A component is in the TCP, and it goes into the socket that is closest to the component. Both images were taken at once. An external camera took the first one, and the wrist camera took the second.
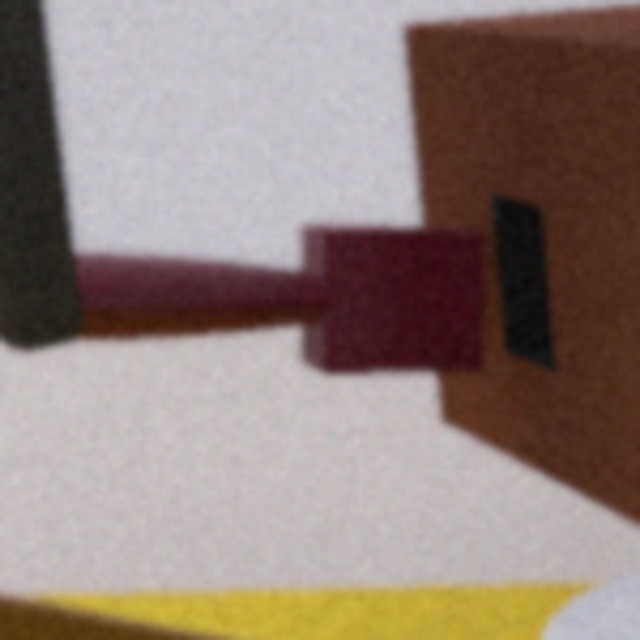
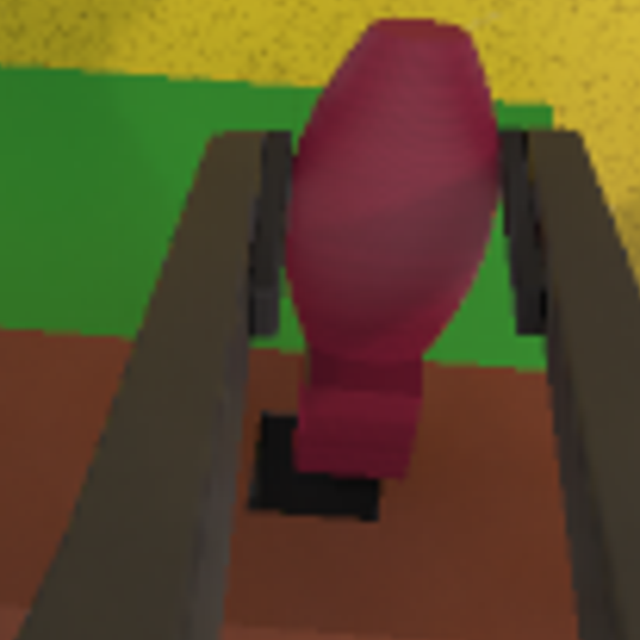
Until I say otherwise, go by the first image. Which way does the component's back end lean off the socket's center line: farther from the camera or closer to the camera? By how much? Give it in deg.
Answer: Farther, 4°
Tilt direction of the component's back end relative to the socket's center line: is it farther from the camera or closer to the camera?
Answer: Farther
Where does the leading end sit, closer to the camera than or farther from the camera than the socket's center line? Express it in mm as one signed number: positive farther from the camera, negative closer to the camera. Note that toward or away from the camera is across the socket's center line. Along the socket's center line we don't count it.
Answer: 3.1
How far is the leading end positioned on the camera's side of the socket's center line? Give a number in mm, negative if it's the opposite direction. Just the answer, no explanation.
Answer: -3.1
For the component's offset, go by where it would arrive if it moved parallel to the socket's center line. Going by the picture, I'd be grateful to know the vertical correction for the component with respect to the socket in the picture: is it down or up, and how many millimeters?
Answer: Up, 0.8 mm
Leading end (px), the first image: x=469, y=298
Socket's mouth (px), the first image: x=522, y=280
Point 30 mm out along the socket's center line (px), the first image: x=115, y=332
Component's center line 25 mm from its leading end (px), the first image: x=126, y=296
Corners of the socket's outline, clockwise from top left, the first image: x=491, y=194, x=541, y=208, x=555, y=370, x=505, y=348
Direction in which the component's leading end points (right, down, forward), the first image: [0.94, -0.02, 0.33]
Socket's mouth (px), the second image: x=318, y=464
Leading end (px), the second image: x=351, y=430
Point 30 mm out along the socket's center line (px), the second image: x=329, y=205
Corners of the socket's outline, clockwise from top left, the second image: x=263, y=413, x=383, y=422, x=376, y=519, x=247, y=509
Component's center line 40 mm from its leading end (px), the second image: x=406, y=110
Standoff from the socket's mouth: 3.3 mm
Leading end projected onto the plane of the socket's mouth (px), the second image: x=349, y=456
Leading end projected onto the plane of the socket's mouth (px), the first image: x=511, y=293
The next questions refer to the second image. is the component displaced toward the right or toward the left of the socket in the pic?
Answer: toward the right
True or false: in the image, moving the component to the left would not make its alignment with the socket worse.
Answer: True
